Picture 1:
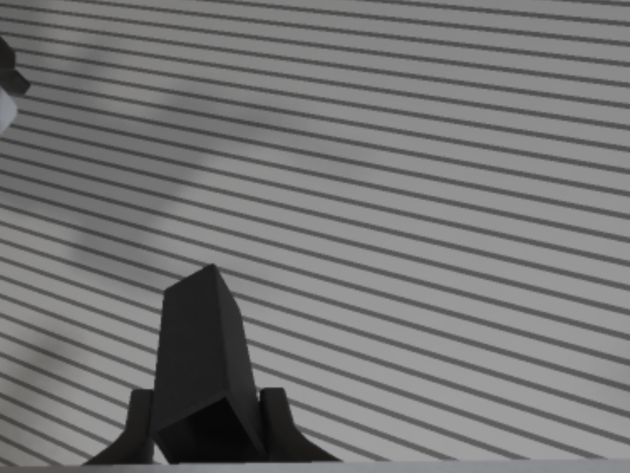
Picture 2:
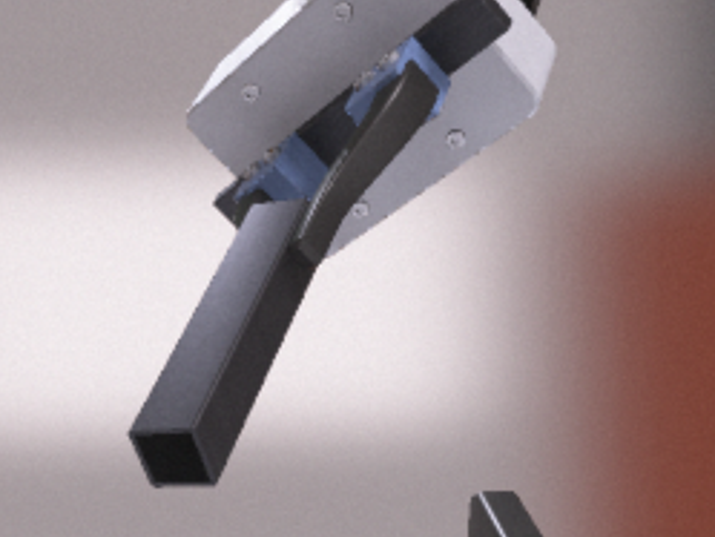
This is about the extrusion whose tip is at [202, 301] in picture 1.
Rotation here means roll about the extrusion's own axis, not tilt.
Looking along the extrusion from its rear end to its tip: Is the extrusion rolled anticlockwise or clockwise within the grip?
Anticlockwise
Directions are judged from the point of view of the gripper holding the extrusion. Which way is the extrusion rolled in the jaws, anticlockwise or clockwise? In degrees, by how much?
Anticlockwise, 28.6 deg
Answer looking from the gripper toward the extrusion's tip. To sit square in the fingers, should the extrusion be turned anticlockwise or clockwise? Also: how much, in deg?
Clockwise, 28.6 deg
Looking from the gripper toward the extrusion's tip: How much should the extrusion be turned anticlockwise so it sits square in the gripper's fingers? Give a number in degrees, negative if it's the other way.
-28.6
